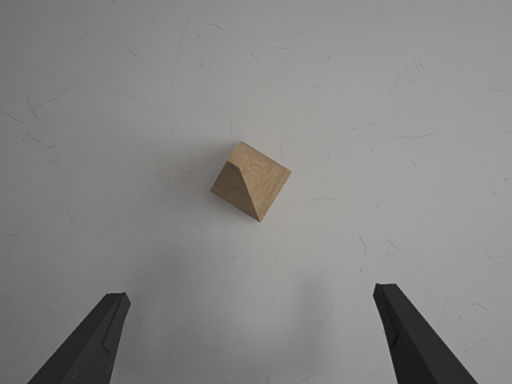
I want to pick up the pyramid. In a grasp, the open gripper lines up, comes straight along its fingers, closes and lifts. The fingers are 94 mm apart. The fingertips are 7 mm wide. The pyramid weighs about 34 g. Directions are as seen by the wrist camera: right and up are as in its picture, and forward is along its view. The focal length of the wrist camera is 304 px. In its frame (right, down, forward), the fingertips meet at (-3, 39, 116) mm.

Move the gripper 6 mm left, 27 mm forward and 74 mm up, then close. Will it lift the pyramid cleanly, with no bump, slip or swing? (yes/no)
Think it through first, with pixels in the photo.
Open fingertips: (140, 122) and (339, 111)
Their height above the table: 65 mm
Way in: clear.
The fingers overlap it by 34 mm from their tips.
Width at the pads: 12 mm
Once gripped, the pads press on it about 20° from head-on.
Weight: about 34 g
Center of mass: (248, 176)
The pads can hold that.
Answer: yes
